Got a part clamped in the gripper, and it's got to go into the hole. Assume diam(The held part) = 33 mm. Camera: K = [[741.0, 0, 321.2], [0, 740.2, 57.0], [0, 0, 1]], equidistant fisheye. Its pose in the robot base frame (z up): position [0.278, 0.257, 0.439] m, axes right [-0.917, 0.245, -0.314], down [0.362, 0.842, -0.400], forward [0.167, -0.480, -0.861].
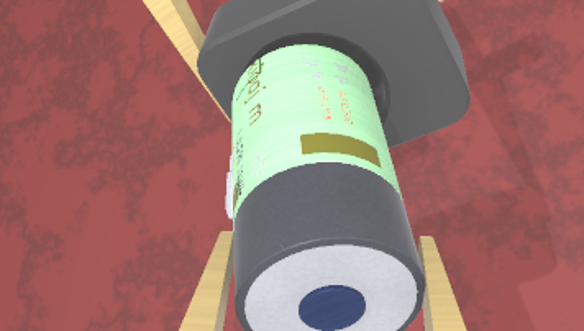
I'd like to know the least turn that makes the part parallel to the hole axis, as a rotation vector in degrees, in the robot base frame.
[4, 4, -7]

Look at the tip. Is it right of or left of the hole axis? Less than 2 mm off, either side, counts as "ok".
Left

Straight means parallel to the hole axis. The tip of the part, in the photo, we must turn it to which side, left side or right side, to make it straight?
right

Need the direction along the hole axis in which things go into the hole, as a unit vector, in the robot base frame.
[-0.10, -0.83, -0.55]

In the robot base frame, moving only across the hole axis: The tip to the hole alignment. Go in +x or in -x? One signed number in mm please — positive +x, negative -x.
-2

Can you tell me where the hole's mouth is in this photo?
(314, 98)

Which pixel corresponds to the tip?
(302, 104)

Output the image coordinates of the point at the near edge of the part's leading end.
(309, 43)

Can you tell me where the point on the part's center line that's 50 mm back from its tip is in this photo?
(325, 259)

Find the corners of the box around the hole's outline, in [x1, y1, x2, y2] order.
[244, 37, 385, 154]

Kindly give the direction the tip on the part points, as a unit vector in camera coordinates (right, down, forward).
[-0.10, -0.51, 0.85]

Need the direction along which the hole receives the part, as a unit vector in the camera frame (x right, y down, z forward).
[0.06, -0.51, 0.86]

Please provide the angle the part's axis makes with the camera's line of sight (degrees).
35 degrees

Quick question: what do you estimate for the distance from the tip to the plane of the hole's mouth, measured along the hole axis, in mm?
3 mm

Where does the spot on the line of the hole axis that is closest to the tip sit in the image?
(313, 105)

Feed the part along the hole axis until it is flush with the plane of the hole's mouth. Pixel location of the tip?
(303, 98)
